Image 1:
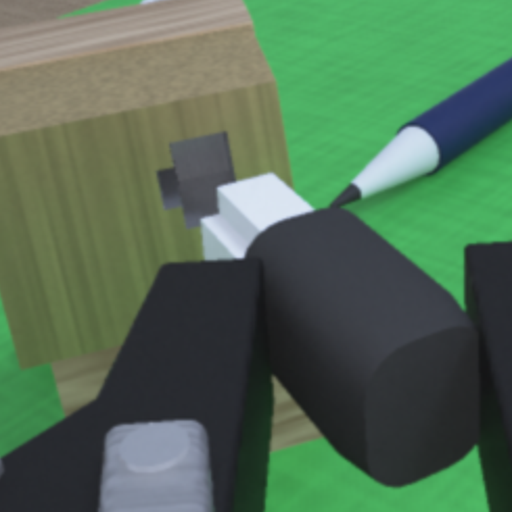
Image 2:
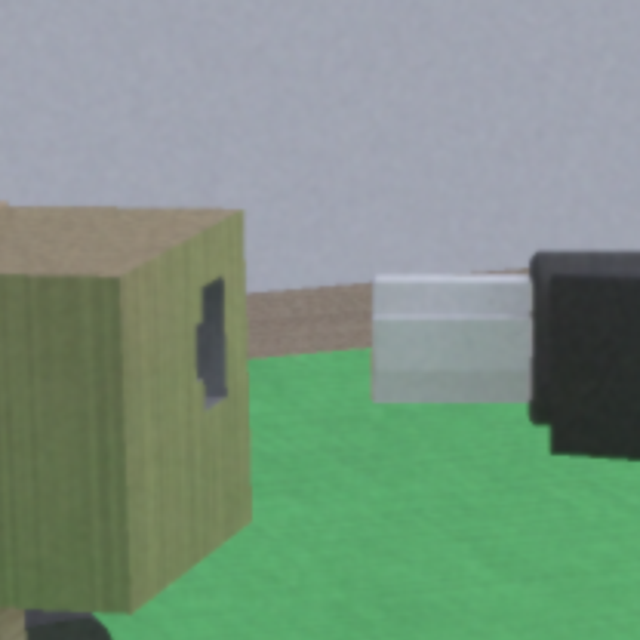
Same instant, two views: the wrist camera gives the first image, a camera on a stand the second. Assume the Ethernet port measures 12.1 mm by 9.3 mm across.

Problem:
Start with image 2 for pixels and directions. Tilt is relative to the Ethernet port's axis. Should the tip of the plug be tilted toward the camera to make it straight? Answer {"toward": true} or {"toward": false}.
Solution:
{"toward": false}

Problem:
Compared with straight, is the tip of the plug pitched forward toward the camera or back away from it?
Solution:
The tip is pitched forward toward the camera.

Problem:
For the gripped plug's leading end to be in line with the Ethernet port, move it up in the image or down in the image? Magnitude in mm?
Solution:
Down, 0.9 mm

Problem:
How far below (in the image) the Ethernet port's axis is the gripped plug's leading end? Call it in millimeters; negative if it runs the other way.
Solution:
-0.9

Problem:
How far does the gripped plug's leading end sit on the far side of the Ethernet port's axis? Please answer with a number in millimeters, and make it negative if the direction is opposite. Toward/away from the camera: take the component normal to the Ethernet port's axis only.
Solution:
3.2

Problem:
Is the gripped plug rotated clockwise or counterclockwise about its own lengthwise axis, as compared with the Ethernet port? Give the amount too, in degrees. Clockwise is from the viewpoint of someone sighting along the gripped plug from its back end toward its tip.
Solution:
Clockwise, 5°
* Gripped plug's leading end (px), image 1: (247, 225)
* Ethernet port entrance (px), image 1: (206, 180)
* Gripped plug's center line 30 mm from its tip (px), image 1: (373, 351)
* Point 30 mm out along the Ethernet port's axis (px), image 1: (234, 300)
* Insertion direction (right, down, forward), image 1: [-0.30, -0.30, 0.91]
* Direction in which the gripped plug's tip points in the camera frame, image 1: [-0.54, -0.26, 0.80]
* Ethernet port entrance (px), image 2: (214, 342)
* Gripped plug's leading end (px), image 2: (371, 338)
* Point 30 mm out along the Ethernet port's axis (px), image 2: (519, 351)
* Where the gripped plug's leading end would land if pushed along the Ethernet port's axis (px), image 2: (224, 334)
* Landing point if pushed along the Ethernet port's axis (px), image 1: (232, 173)

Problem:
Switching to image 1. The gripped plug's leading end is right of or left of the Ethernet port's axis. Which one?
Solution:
Right

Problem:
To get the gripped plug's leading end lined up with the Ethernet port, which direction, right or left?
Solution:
Left
